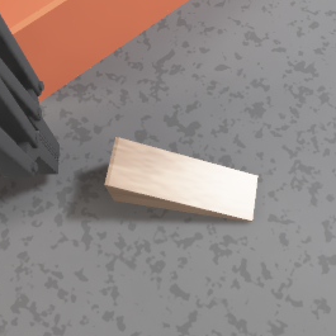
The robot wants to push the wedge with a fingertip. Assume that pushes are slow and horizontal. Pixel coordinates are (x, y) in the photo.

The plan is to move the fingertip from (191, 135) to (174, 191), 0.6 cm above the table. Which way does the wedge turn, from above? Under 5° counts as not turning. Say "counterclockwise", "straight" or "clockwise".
clockwise
